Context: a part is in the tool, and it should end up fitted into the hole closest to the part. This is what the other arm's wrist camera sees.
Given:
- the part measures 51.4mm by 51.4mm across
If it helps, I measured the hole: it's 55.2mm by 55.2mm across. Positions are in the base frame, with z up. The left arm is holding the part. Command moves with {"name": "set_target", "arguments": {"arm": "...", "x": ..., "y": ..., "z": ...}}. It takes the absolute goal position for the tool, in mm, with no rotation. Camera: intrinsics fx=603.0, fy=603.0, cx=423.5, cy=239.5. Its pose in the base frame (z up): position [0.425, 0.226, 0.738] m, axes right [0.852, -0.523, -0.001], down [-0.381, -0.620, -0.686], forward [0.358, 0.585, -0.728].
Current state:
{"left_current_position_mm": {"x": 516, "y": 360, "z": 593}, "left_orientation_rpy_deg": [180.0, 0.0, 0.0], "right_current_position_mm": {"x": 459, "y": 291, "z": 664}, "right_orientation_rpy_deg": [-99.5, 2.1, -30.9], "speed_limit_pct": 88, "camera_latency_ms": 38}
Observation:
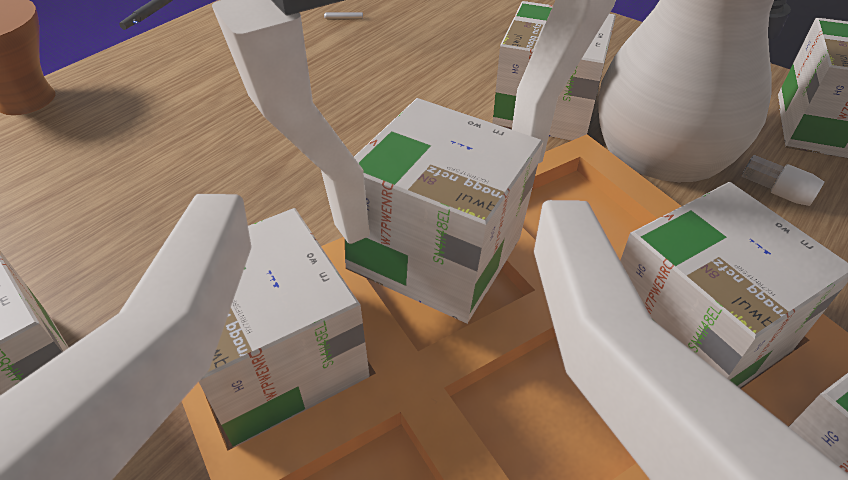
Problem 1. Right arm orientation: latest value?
[-99.5, 2.1, -30.9]

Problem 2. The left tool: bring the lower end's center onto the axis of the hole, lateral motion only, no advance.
{"name": "set_target", "arguments": {"arm": "left", "x": 518, "y": 360, "z": 593}}

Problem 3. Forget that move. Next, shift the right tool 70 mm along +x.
{"name": "set_target", "arguments": {"arm": "right", "x": 529, "y": 291, "z": 664}}
